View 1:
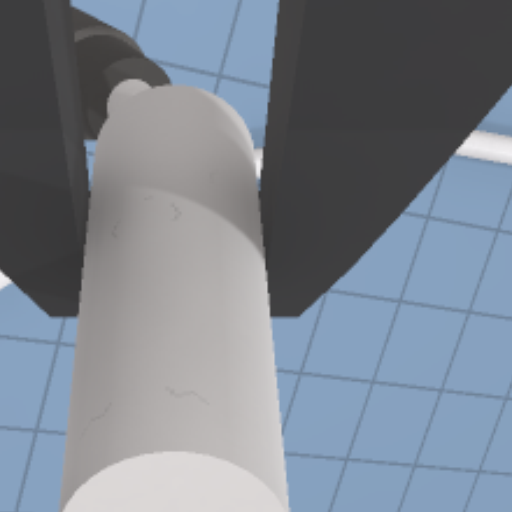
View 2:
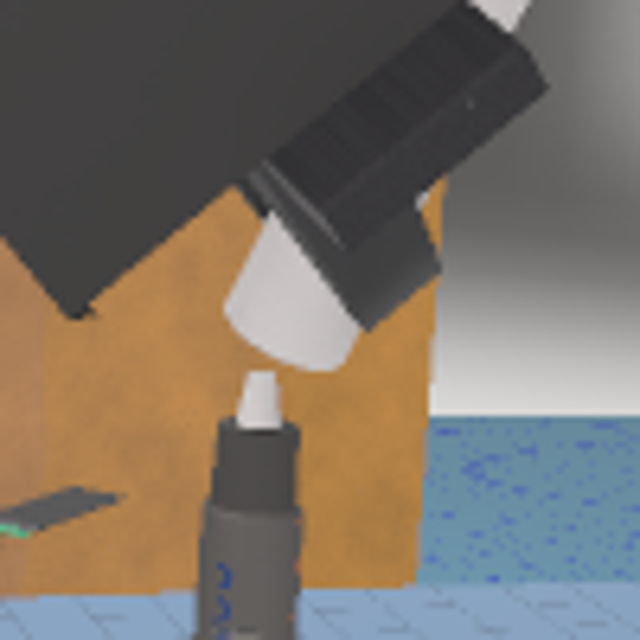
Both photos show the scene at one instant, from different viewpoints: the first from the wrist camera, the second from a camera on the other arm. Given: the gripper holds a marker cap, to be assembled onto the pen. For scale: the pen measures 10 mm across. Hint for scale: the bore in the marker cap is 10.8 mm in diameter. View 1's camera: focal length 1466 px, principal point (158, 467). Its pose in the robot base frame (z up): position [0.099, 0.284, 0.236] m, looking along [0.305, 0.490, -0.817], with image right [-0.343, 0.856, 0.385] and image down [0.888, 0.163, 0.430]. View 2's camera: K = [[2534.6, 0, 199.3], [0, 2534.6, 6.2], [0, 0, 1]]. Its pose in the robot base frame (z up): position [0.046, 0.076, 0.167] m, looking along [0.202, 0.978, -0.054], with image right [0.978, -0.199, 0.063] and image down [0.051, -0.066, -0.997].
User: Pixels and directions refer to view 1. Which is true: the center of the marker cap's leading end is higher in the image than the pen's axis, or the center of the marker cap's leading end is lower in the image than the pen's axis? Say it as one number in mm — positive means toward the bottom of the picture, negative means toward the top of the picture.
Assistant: 2.7
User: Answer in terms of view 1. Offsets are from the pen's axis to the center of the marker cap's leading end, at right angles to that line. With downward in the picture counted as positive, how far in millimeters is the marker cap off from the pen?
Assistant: +2.7 mm
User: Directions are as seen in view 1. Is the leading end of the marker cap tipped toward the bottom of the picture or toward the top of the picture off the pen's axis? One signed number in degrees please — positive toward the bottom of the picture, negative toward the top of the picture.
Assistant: -10
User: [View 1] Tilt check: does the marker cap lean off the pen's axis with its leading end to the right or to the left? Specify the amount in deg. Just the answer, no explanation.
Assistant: Right, 23 deg
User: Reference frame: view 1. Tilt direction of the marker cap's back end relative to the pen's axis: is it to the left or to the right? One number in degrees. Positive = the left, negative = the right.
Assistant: 23
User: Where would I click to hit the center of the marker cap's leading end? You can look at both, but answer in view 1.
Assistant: (174, 159)
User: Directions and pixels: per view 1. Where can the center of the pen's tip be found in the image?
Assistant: (155, 119)
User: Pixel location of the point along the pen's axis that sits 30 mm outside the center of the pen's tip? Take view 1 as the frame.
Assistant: (308, 214)
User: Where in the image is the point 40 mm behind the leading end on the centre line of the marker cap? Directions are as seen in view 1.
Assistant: (174, 414)
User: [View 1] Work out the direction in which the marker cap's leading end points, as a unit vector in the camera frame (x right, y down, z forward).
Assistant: [0.01, -0.61, 0.79]
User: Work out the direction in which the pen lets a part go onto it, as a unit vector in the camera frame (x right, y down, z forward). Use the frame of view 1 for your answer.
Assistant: [-0.39, -0.43, 0.82]
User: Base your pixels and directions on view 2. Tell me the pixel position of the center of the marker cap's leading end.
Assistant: (282, 335)
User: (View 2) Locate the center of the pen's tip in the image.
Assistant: (262, 372)
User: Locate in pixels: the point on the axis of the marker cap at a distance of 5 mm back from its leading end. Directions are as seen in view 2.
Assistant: (302, 297)
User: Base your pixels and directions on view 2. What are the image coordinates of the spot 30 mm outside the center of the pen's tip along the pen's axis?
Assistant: (279, 101)
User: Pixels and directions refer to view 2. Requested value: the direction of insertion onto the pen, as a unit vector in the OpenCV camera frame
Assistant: [-0.06, 1.00, 0.05]
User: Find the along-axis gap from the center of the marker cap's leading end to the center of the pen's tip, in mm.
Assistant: 4.0 mm
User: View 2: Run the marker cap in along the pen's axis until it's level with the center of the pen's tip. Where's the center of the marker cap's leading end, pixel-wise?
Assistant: (280, 370)
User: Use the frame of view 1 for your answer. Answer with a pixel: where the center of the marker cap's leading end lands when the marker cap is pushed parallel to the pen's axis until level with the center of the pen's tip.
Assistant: (157, 148)
